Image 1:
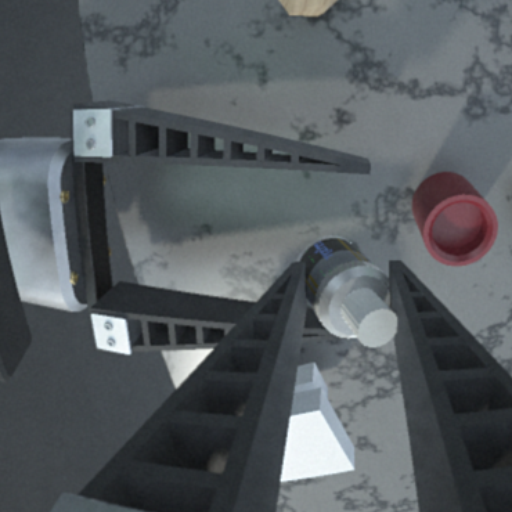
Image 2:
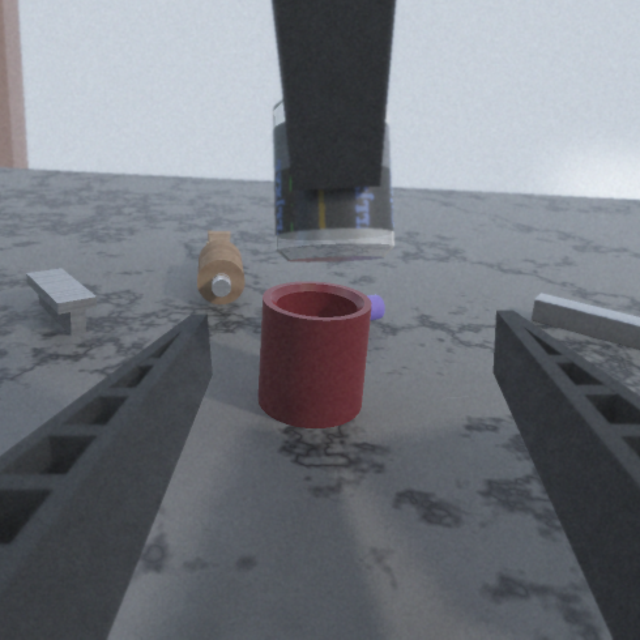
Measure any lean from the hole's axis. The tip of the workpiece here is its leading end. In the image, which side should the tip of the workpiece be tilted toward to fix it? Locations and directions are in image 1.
Right
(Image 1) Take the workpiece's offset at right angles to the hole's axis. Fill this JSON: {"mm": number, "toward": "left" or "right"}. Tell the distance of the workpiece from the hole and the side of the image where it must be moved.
{"mm": 49, "toward": "right"}
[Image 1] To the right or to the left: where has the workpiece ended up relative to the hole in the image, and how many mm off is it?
To the left, 49 mm
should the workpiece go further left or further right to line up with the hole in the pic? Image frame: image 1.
further right
